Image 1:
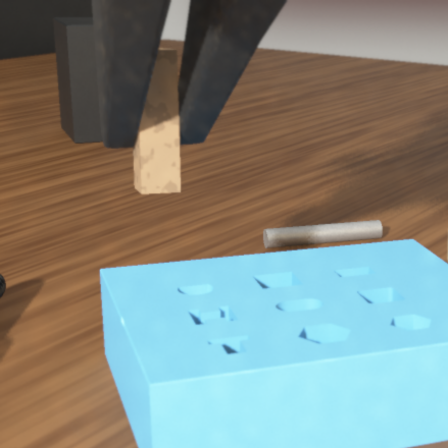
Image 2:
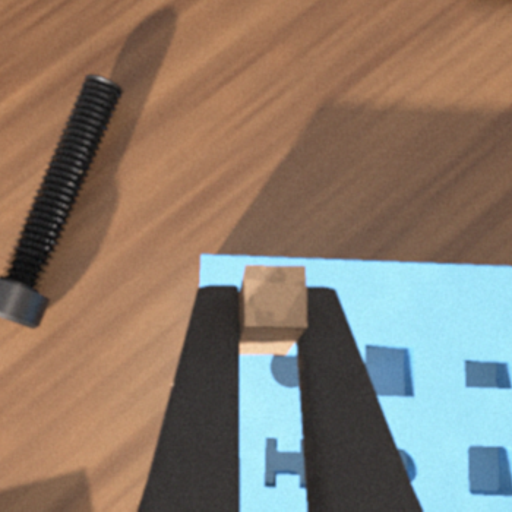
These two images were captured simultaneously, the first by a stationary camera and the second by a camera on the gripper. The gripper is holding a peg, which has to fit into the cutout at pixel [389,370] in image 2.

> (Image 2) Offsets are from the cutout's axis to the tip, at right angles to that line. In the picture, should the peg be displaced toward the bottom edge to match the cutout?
Yes
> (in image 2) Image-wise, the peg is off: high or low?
High
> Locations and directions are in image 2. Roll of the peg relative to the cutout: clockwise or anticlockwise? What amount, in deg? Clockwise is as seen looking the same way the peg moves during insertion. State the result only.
anticlockwise, 2 degrees
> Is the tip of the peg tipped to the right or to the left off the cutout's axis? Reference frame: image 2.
left
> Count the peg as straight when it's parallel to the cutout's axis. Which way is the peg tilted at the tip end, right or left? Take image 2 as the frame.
Left
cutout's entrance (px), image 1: (277, 280)
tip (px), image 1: (157, 190)
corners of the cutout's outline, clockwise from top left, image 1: (252, 275), (291, 271), (303, 284), (262, 288)
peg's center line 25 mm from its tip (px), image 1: (154, 81)
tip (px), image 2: (261, 329)
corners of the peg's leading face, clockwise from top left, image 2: (236, 304), (285, 305), (286, 355), (236, 354)
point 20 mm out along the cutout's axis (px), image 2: (408, 367)
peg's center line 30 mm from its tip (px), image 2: (274, 298)
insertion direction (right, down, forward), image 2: [-0.02, 0.26, 0.97]
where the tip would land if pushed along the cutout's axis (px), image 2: (257, 338)
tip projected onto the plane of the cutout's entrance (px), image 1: (161, 284)
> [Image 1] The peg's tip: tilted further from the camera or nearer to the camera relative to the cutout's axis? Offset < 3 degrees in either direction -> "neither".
nearer
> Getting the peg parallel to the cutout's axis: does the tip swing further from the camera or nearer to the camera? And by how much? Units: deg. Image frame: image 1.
further, 5 degrees
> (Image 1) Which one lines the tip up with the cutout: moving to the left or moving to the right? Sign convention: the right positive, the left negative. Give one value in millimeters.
+27
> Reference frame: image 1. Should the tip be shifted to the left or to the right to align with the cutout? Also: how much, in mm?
right, 27 mm
